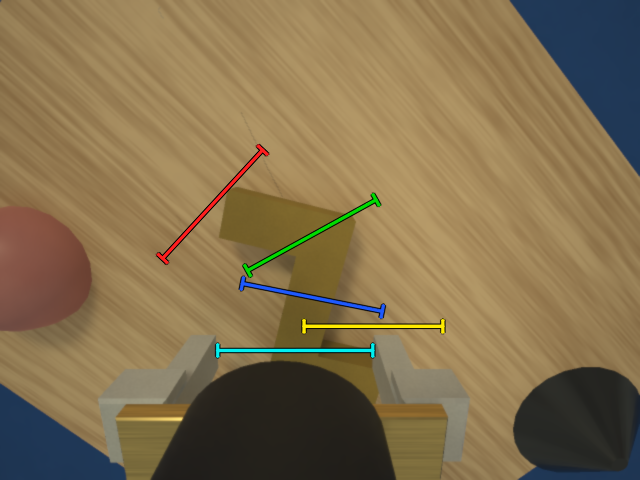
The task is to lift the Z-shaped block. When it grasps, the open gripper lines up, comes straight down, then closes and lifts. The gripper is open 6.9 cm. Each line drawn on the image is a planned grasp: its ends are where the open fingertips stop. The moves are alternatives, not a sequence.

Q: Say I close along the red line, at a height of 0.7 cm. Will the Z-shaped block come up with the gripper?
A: No.

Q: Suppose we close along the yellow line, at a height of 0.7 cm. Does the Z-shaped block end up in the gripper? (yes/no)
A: no

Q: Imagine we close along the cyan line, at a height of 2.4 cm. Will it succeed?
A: No.
